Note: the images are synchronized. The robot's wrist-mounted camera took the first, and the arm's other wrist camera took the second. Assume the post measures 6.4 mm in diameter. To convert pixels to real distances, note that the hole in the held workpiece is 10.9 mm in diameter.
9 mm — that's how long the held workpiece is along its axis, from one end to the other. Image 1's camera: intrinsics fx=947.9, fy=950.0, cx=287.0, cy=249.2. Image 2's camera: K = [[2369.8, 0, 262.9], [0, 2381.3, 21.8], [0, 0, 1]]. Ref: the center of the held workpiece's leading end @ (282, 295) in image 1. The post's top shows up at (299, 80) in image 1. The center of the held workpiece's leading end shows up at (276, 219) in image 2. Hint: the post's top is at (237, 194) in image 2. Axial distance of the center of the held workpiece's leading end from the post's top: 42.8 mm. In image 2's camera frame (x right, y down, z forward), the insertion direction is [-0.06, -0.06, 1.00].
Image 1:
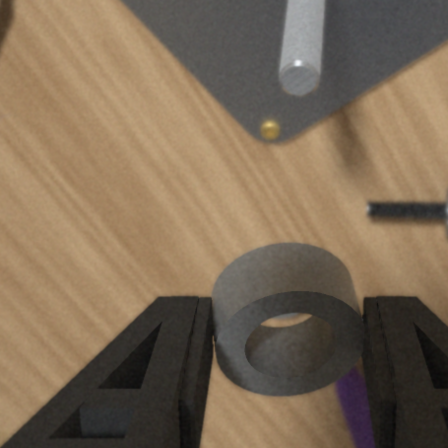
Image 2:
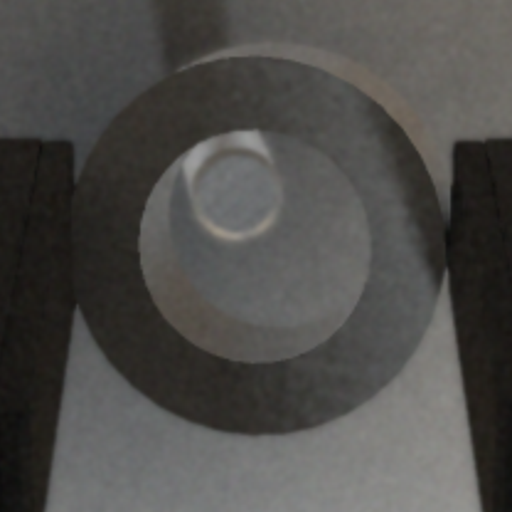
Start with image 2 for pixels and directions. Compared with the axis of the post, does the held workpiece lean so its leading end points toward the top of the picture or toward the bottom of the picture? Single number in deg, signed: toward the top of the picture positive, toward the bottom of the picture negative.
0
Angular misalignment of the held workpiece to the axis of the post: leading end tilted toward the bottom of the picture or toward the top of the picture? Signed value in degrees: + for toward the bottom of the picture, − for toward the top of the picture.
0
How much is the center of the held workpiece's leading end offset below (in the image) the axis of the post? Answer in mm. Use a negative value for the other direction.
-4.5
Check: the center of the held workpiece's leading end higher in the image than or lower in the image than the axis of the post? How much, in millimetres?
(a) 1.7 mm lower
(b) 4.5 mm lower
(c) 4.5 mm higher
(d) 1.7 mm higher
c
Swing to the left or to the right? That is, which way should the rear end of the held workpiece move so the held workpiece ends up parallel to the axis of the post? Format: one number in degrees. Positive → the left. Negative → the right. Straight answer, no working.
-10
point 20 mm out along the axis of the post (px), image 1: (292, 157)
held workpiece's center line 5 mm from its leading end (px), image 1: (287, 324)
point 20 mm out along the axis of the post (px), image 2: (252, 238)
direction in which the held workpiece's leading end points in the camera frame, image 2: [0.12, -0.07, 0.99]
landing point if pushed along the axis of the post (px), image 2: (236, 128)
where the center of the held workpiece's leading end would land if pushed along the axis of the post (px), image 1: (299, 105)
